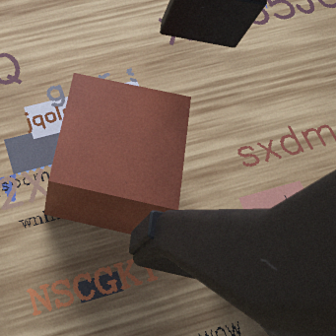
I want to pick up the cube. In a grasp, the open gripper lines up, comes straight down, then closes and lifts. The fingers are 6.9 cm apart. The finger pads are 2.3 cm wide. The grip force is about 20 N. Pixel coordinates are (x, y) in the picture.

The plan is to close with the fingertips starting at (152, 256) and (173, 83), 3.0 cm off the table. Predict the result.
It's held firmly, and lifts cleanly.
